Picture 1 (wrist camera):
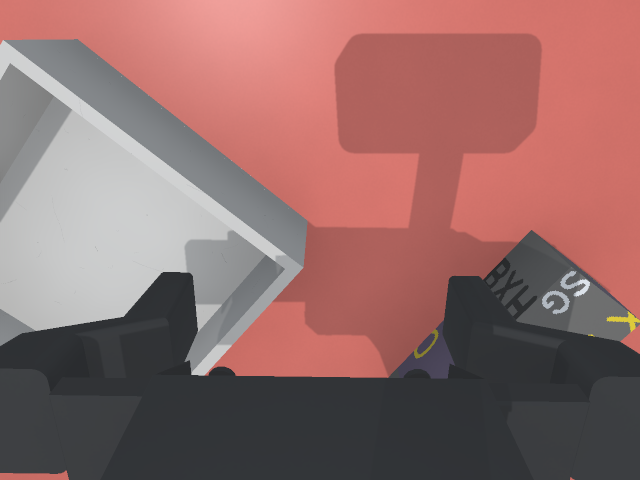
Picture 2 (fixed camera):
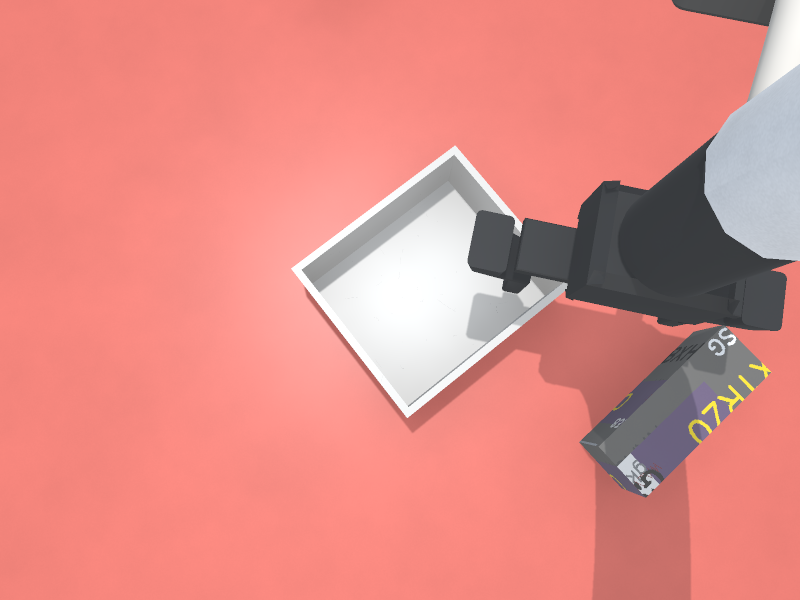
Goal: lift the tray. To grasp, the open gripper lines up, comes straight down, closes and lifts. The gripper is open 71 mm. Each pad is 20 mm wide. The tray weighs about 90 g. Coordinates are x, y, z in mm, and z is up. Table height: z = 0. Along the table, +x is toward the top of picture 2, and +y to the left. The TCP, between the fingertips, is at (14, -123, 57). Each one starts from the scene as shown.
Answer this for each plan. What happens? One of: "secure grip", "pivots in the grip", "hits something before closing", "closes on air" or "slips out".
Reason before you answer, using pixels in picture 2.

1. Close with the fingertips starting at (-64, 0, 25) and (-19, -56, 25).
Open fingertips: (353, 441) and (454, 358)
Their height above the table: 25 mm
Way in: a finger hits the tray at (462, 363).
Answer: hits something before closing

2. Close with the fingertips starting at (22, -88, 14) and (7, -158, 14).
Open fingertips: (507, 290) and (626, 316)
Their height above the table: 14 mm
Way in: clear.
The fingers overlap it by 28 mm from their tips.
Width at the pads: 14 mm
Once gripped, the pads press on it about 20° from head-on.
Weight: about 90 g
Center of mass: (429, 285), 68 mm horizontally from the middle of where it's gripped
The pads can hold that.
Answer: secure grip

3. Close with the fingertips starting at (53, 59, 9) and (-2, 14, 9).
Open fingertips: (259, 240) and (333, 331)
Their height above the table: 9 mm
Way in: a finger hits the tray at (337, 315).
Answer: hits something before closing
